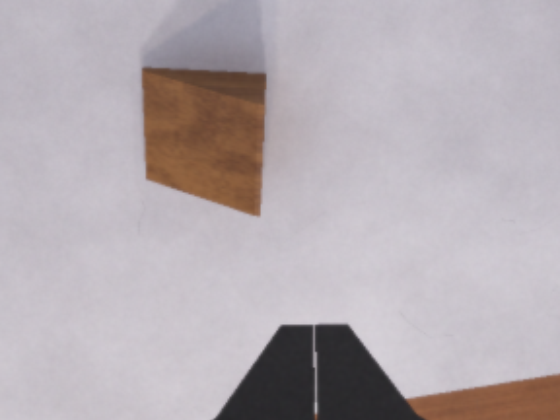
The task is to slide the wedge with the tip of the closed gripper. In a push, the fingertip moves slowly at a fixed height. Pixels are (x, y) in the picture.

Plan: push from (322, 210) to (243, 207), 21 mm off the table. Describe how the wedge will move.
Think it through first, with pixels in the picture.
In the picture, it goes mostly left.
The center of mass is at (218, 138). Projected to the push's height, it's at (216, 153).
The push's line passes below the center of mass.
Pushing left, below the center of mass, turns it clockwise.
Answer: It slides, and turns clockwise by about 20° (seen from above).
